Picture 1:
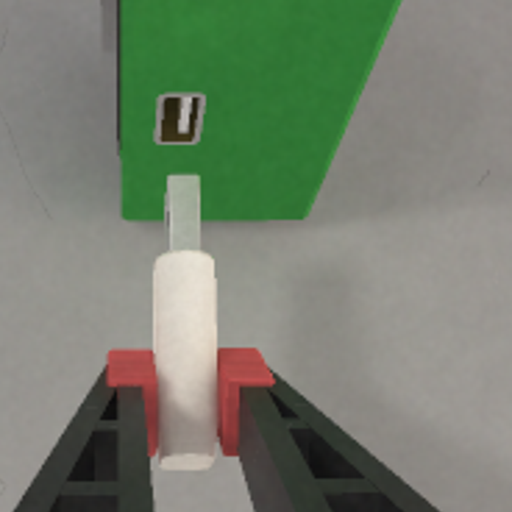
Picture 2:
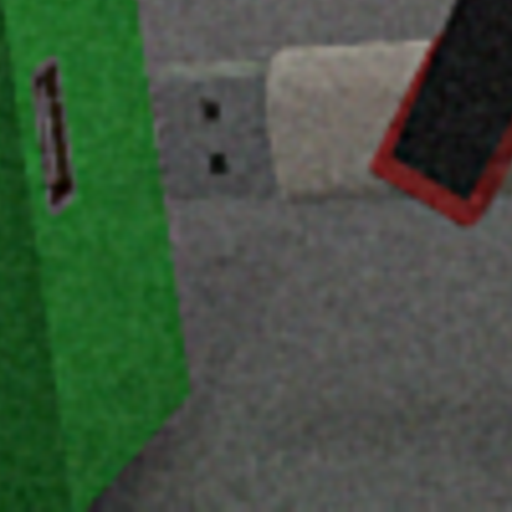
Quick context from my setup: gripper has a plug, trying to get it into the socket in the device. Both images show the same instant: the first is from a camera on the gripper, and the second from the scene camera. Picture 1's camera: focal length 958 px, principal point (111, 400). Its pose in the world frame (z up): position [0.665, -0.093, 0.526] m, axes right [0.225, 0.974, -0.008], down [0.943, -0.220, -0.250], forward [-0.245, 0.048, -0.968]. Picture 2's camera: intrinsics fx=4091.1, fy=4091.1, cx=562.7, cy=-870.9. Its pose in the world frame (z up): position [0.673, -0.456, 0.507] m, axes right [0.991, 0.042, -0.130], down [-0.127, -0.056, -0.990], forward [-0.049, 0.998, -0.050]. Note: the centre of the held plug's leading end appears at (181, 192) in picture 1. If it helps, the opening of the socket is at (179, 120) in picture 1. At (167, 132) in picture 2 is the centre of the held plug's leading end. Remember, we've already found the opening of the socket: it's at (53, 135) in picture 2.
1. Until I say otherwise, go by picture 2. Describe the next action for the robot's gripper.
It's lined up and straight, so guide it straight in.
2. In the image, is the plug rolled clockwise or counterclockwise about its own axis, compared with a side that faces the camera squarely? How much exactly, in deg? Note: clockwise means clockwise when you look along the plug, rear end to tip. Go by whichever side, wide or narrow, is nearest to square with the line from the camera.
counterclockwise, 17°
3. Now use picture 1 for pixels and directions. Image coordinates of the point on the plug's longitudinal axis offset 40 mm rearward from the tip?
(186, 458)
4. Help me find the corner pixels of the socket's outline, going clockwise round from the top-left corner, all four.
(163, 96), (200, 96), (193, 141), (160, 141)
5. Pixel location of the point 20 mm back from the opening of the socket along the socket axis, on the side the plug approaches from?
(182, 243)
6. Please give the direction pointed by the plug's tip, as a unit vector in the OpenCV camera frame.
[0.00, -0.97, 0.25]
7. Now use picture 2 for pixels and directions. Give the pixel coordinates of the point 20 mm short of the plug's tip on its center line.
(362, 123)
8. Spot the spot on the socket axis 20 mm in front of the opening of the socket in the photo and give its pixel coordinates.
(245, 125)
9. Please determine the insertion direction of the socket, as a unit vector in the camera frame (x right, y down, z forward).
[-0.96, 0.11, 0.27]
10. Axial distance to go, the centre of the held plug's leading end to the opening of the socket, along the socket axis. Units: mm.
11.9 mm
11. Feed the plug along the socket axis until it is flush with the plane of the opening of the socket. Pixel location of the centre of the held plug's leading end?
(53, 138)
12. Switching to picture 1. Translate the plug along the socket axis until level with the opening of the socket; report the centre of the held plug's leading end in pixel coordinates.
(179, 121)
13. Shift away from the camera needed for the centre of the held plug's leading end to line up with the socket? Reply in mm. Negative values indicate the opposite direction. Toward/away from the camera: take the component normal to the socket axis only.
-0.3
